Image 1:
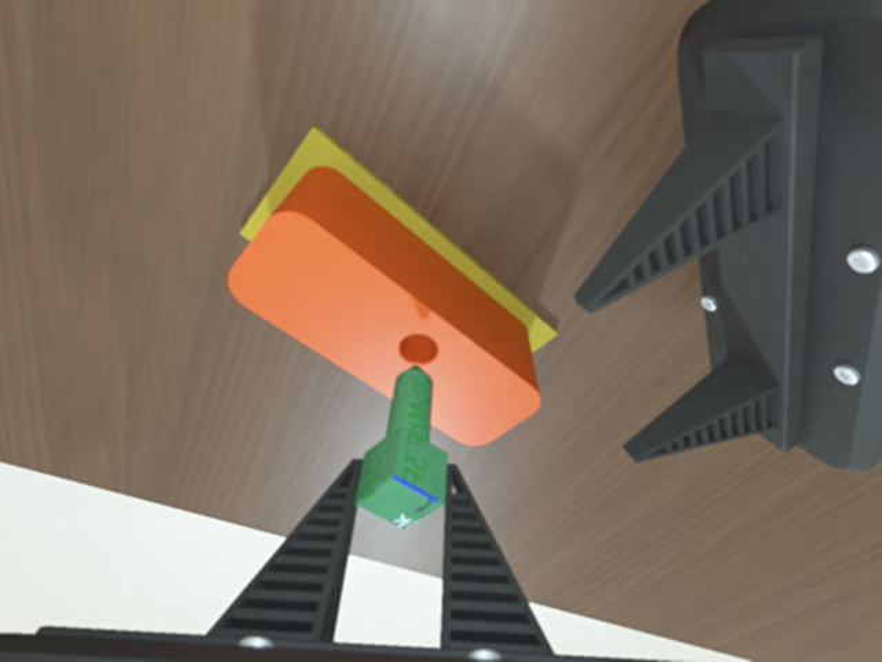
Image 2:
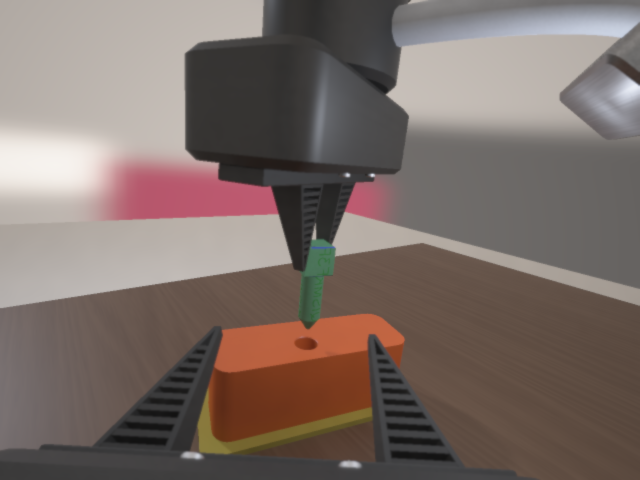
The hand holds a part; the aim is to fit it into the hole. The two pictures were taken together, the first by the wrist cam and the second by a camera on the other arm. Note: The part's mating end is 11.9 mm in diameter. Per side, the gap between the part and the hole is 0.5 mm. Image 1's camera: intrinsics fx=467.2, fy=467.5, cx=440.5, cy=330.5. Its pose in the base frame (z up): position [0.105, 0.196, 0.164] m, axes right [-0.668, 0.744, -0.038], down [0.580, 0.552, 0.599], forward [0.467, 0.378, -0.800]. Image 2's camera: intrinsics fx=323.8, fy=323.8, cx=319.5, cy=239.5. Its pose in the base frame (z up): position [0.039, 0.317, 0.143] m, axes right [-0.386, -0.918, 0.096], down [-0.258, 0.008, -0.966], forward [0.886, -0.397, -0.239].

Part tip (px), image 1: (416, 368)
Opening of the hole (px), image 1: (418, 350)
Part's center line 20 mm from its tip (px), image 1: (410, 414)
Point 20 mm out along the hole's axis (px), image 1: (413, 392)
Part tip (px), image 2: (307, 328)
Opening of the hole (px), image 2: (306, 343)
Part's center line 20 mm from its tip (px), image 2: (311, 294)
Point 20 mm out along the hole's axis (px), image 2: (309, 310)
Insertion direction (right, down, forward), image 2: [-0.10, 0.97, 0.24]
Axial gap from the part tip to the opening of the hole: 9.3 mm
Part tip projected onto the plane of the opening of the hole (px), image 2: (306, 343)
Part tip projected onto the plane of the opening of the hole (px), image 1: (418, 349)
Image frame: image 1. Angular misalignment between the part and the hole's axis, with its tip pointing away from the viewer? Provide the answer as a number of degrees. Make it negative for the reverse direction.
0
